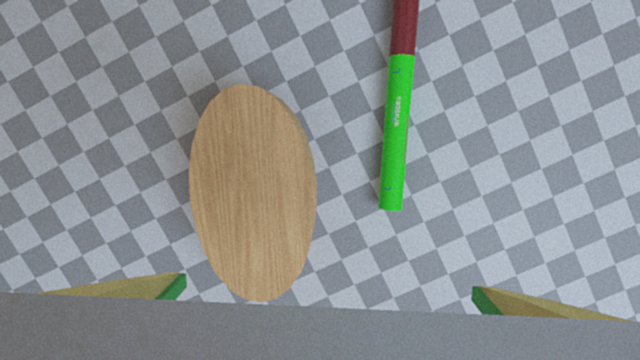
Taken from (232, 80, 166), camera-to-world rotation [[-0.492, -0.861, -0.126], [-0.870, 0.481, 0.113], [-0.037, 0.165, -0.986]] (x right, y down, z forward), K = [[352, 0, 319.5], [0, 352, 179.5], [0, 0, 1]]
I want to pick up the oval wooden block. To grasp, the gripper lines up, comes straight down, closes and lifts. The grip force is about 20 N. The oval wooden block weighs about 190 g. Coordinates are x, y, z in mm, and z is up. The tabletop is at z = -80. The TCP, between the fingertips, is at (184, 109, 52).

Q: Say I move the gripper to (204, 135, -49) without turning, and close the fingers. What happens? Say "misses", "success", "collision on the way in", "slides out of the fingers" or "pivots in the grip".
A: collision on the way in
